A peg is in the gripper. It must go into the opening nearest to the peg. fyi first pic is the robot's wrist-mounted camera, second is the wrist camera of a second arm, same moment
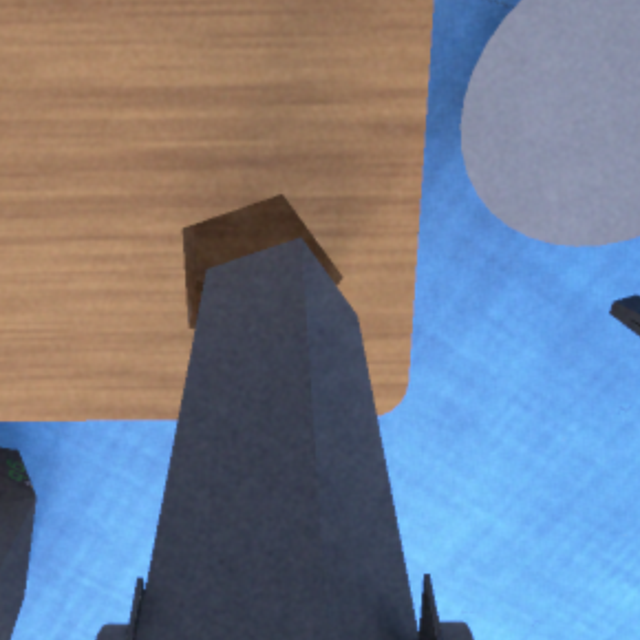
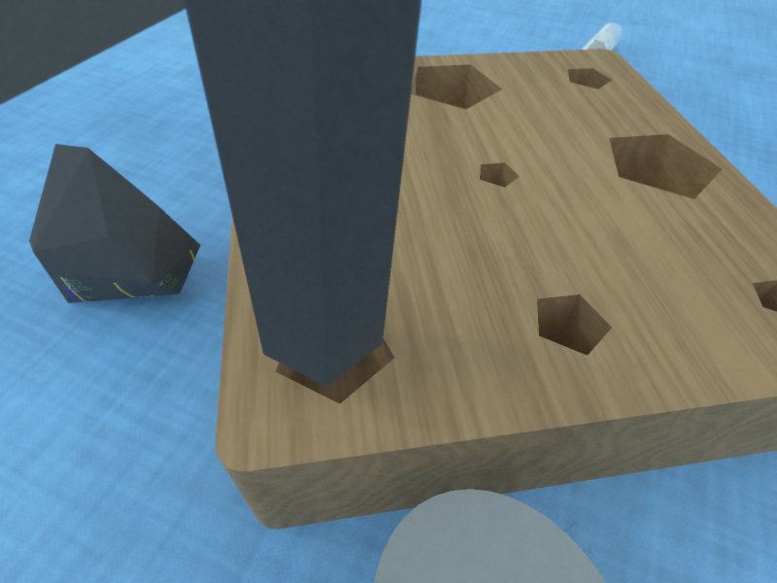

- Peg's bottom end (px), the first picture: (275, 315)
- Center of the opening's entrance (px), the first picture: (256, 278)
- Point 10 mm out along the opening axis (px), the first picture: (255, 298)
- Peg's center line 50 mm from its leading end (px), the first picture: (274, 437)
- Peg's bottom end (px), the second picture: (322, 334)
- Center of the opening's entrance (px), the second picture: (334, 348)
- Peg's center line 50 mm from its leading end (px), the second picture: (313, 157)
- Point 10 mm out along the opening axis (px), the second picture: (332, 326)
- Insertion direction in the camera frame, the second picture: [-0.03, 0.64, 0.76]
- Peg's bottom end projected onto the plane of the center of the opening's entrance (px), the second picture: (326, 361)
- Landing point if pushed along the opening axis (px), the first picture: (275, 291)
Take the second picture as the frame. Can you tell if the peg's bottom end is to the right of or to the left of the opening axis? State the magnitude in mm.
Left, 2.5 mm
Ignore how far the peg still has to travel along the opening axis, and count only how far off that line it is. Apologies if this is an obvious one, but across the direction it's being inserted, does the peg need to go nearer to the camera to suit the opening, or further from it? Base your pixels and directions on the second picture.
further
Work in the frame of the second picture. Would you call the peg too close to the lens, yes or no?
Yes
